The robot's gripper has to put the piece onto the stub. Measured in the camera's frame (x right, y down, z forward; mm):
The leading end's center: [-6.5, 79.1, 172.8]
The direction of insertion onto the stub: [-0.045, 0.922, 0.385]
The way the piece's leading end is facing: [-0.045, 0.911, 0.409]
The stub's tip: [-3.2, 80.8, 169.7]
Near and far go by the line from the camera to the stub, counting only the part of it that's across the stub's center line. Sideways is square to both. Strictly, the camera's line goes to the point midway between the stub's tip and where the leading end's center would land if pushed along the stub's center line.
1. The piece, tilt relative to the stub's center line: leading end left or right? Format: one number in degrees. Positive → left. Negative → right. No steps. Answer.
0
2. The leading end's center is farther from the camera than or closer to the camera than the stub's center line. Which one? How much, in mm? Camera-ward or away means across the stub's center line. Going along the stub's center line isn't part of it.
Farther, 3.4 mm
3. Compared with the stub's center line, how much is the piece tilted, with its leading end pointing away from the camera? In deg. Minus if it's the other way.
1
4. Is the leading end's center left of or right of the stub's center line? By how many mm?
Left, 3.4 mm
